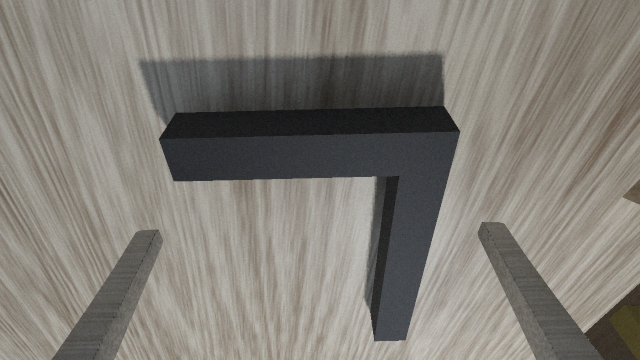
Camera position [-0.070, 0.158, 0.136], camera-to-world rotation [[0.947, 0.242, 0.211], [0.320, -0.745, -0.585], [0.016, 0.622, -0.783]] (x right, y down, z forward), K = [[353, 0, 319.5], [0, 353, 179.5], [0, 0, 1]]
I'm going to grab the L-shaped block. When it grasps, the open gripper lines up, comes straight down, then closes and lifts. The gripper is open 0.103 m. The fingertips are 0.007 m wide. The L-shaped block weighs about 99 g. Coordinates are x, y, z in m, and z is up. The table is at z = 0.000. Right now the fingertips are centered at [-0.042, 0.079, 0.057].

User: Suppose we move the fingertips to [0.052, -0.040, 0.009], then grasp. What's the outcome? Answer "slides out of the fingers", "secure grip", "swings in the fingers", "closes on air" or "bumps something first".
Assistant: secure grip

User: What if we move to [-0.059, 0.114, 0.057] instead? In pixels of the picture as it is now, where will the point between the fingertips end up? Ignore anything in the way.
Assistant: [298, 127]

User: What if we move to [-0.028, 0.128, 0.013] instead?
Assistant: [400, 53]

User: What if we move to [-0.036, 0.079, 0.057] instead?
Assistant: [337, 235]

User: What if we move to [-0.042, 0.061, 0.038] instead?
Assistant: [304, 225]
